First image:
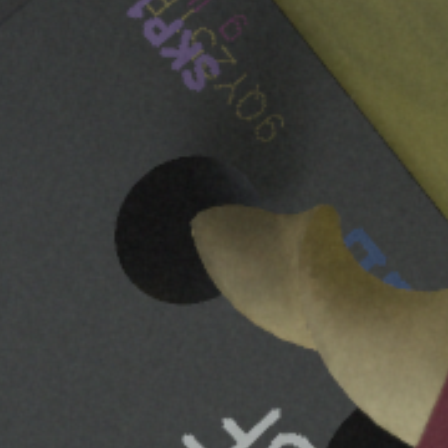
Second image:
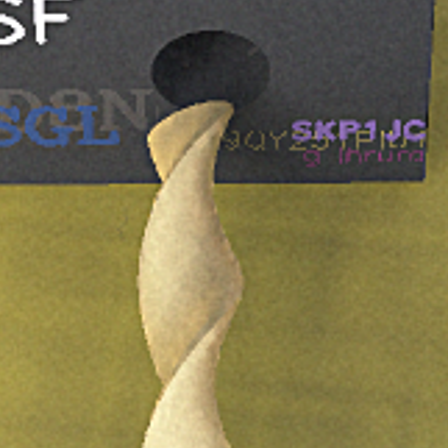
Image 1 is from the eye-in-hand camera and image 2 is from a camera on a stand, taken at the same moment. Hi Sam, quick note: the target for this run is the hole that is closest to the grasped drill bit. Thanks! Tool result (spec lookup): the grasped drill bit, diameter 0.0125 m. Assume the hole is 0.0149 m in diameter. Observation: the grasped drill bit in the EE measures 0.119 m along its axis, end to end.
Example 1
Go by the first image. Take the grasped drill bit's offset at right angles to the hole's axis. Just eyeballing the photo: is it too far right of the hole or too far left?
It's too far right.
